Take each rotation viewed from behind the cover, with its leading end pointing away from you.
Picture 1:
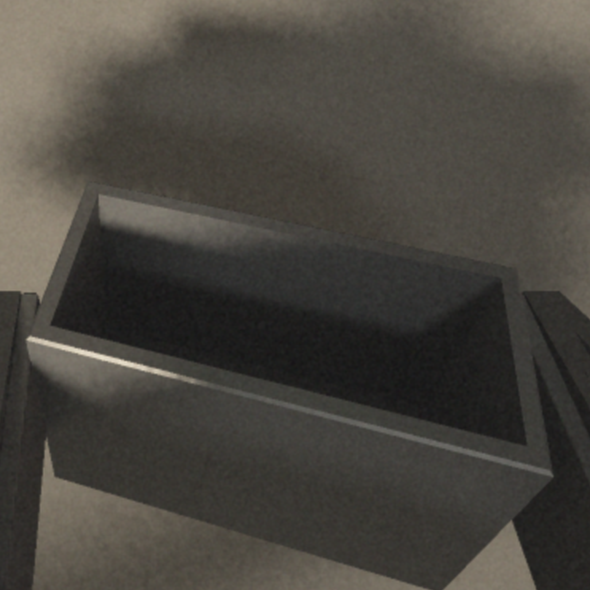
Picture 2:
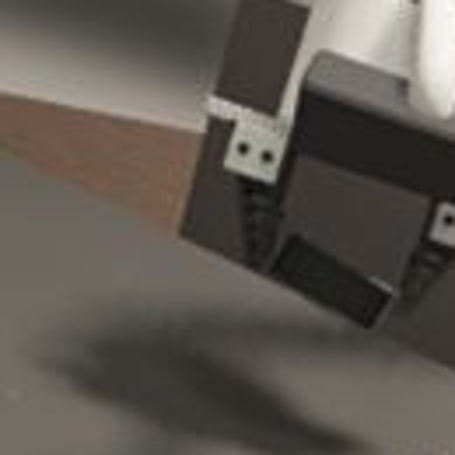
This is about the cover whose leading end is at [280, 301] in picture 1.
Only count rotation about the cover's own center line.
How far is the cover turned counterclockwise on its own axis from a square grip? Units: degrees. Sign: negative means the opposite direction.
15
